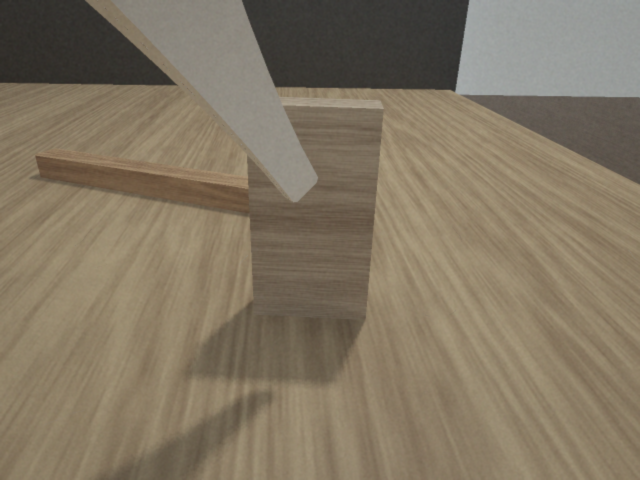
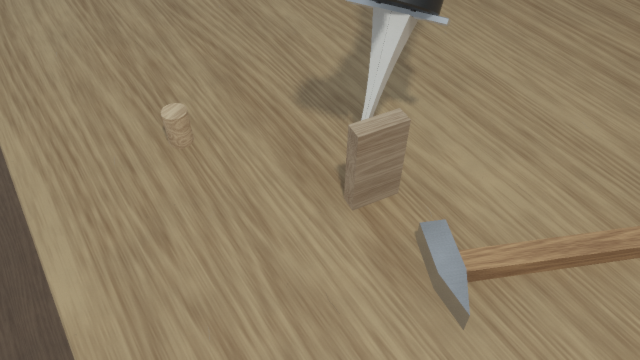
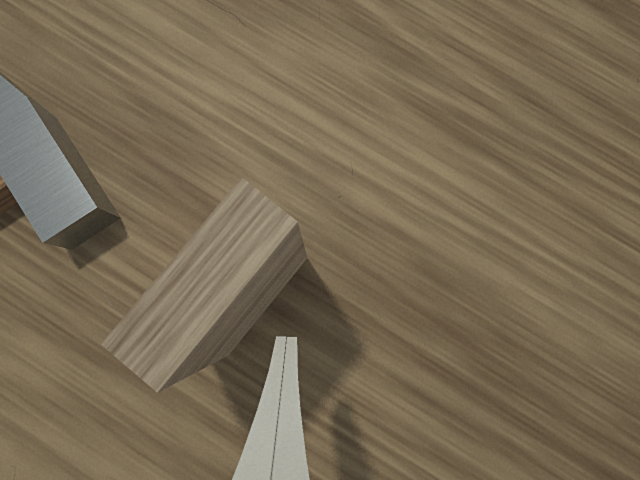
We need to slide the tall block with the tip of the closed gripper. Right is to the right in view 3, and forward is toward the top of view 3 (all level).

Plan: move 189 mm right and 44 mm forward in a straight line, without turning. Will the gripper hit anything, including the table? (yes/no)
no
